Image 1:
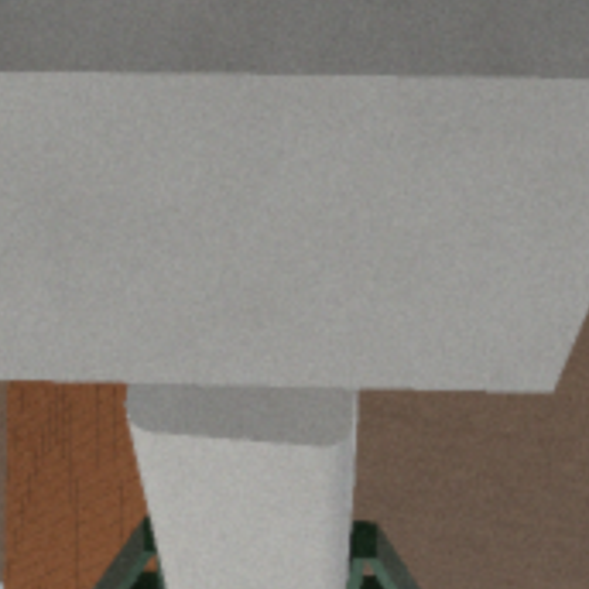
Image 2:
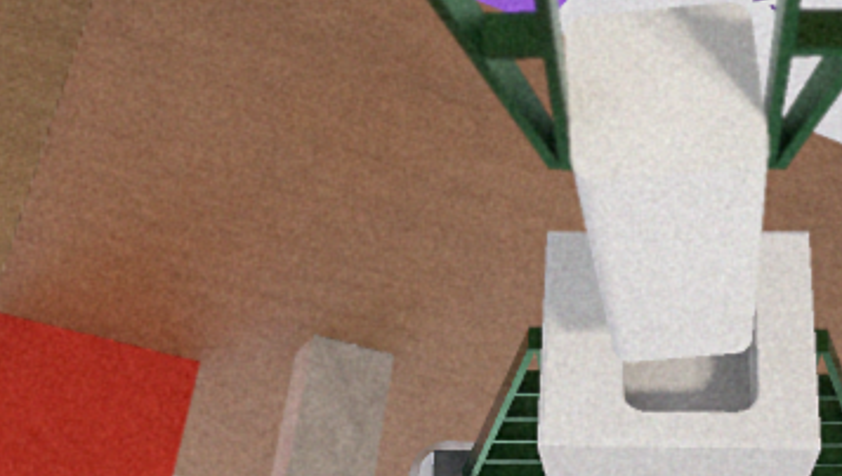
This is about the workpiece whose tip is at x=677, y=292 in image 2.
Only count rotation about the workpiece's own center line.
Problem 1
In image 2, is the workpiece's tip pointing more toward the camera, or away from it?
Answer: Away
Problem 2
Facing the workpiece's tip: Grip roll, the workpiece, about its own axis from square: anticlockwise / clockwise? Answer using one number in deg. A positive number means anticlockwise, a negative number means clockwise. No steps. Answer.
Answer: -5
